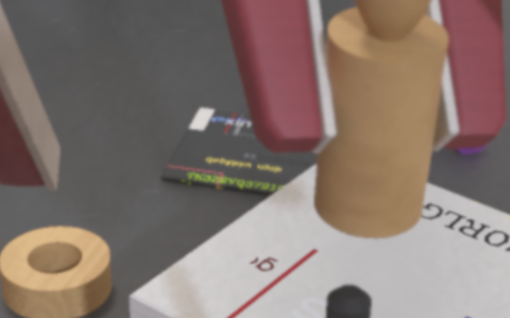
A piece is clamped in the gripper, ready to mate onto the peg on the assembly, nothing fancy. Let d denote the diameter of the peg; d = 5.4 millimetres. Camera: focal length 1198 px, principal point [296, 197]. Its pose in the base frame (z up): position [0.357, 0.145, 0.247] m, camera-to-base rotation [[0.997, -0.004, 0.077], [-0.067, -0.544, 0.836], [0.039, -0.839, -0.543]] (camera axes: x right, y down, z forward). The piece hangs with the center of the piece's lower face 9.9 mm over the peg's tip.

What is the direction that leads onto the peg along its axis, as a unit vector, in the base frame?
[0.00, 0.00, -1.00]

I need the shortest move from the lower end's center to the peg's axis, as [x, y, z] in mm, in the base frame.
[-1.7, -3.0, 0.0]

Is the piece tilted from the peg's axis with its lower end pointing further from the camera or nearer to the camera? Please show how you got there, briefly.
Lower end at [367, 206]
20 mm back along its center line: [385, 54]
If it were straight, that would be at [381, 49]
The difference has a component of 4.0 px nearer to the camera
At about 4.14 px/mm, that's 4.0 / 4.14 = 1.0 mm
Its tail end leans asin(1.0 / 20) = 3° that way, so its lower end points further from the camera
Answer: further

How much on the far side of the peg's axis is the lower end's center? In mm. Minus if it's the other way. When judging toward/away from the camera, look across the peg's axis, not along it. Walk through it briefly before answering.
Lower end at [367, 206], peg at [349, 291]
Gap along the axis ≈ 9.9 mm
Pushed straight on, it lands at [361, 276]
Its miss has a component of 16.2 px further from the camera
Scale that way ≈ 5.07 px/mm
Offset = 16.2 / 5.07 = 3.2 mm
Answer: 3.2

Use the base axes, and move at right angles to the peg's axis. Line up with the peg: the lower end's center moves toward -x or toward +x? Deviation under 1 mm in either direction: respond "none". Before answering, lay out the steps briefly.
Move to the right ≈ -1.2 mm, along [0.99, -0.16, 0.00]
Move further from the camera ≈ -3.2 mm, along [0.16, 0.99, 0.00]
x: -1.2 × 0.99 + -3.2 × 0.16 = -1.7 mm
Answer: -x

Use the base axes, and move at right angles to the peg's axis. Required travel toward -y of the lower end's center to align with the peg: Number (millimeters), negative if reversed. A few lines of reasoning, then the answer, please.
Move to the right ≈ -1.2 mm, along [0.99, -0.16, 0.00]
Move further from the camera ≈ -3.2 mm, along [0.16, 0.99, 0.00]
y: -1.2 × -0.16 + -3.2 × 0.99 = -3.0 mm
Answer: 3.0

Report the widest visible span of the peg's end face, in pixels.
24

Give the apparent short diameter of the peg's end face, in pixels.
15

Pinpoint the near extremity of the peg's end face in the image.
[349, 298]

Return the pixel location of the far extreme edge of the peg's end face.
[350, 284]

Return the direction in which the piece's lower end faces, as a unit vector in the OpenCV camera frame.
[-0.06, 0.81, 0.58]

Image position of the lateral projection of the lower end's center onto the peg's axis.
[355, 221]
